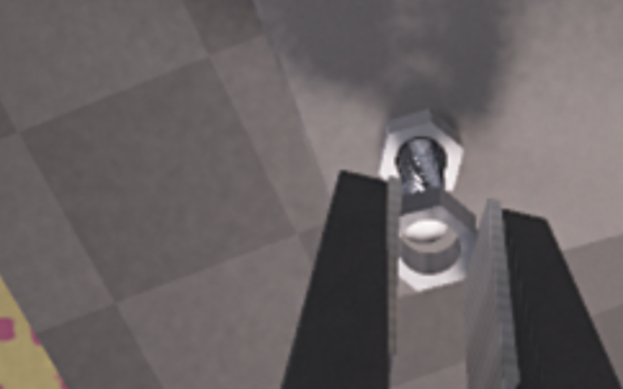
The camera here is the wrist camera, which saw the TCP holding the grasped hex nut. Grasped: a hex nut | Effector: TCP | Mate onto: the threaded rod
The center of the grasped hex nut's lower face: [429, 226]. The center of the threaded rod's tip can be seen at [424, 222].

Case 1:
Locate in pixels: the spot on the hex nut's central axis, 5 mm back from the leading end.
[429, 248]
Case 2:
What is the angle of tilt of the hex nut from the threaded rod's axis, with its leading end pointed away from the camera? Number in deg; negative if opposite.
-4
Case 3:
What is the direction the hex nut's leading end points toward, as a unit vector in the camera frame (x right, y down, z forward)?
[-0.01, -0.45, 0.89]
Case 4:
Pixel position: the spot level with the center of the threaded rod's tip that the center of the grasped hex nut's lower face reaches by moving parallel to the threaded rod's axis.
[428, 219]
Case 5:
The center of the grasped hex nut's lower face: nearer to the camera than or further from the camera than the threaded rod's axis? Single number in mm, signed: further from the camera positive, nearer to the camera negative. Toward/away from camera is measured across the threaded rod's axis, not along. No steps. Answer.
0
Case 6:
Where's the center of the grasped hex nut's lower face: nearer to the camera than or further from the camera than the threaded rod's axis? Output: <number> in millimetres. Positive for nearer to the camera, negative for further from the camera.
0
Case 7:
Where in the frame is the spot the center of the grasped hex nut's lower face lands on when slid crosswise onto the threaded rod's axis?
[424, 229]
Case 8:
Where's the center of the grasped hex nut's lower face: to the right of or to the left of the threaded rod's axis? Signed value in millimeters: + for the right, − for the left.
0
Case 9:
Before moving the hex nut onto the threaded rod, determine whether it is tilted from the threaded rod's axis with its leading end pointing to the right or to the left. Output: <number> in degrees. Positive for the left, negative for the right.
-2
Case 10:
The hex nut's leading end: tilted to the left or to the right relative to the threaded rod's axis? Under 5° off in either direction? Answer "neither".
neither
